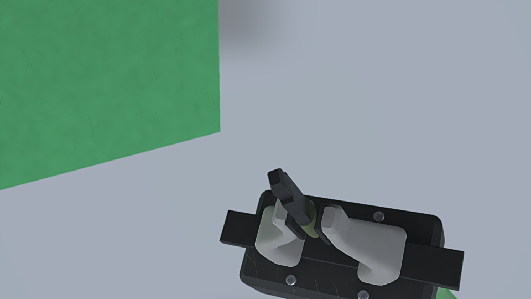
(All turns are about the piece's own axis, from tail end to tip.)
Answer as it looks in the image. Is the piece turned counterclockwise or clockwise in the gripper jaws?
Counterclockwise

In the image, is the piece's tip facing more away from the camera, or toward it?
Toward

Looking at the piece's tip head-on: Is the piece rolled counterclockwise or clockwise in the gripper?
Counterclockwise

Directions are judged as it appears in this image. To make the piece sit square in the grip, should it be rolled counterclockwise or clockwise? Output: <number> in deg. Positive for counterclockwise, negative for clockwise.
-29
